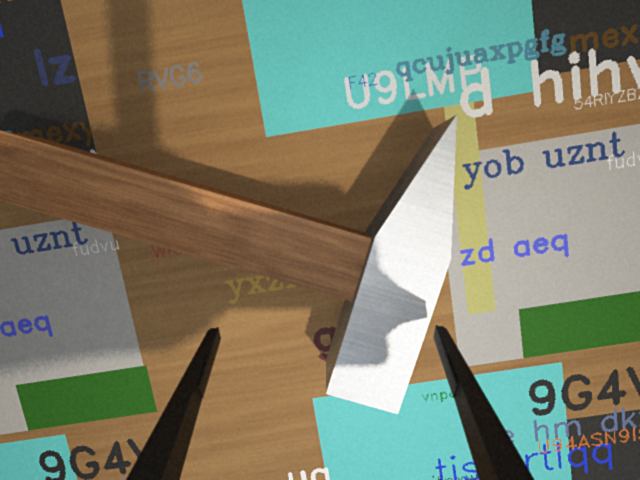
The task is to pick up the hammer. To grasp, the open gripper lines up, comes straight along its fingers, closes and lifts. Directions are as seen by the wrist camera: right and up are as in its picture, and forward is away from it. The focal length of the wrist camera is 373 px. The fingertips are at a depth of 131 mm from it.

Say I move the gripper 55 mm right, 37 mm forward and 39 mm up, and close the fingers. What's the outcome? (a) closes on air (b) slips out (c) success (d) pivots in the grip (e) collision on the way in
e

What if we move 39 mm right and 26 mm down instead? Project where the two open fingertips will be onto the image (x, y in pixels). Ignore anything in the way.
(331, 406) and (547, 405)

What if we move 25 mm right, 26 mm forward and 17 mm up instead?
(295, 276) and (475, 274)

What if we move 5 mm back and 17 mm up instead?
(216, 284) and (438, 282)

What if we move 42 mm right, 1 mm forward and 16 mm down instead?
(338, 376) and (552, 374)

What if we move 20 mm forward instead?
(233, 320) and (418, 318)
